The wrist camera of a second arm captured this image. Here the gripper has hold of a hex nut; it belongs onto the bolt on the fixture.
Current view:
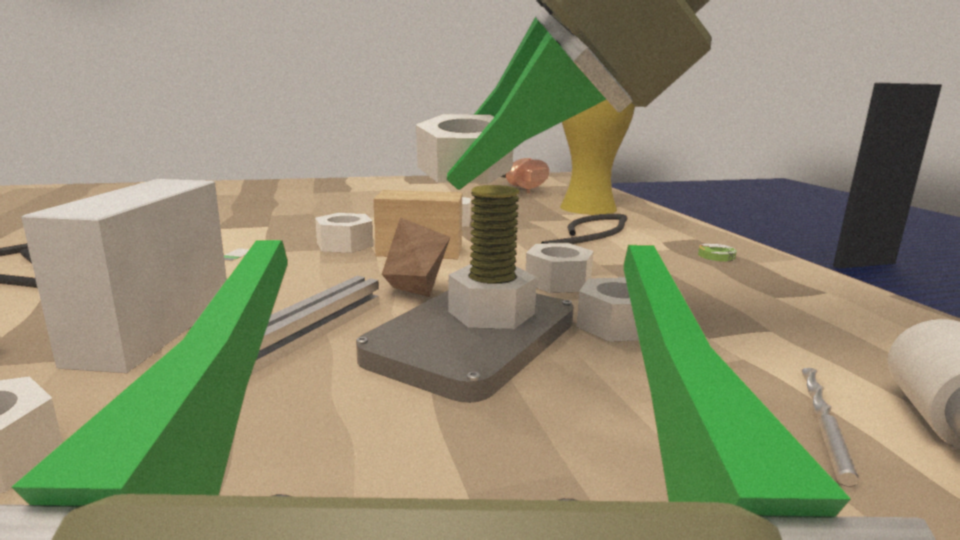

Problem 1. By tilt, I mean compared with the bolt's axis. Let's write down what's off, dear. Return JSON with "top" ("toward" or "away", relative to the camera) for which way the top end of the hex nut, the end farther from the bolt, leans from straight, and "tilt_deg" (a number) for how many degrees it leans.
{"top": "toward", "tilt_deg": 11}

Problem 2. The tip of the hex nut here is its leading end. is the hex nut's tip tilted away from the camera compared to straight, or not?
yes

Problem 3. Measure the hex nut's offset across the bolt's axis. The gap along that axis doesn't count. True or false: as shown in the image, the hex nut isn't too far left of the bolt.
False

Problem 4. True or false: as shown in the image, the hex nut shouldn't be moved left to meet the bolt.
True
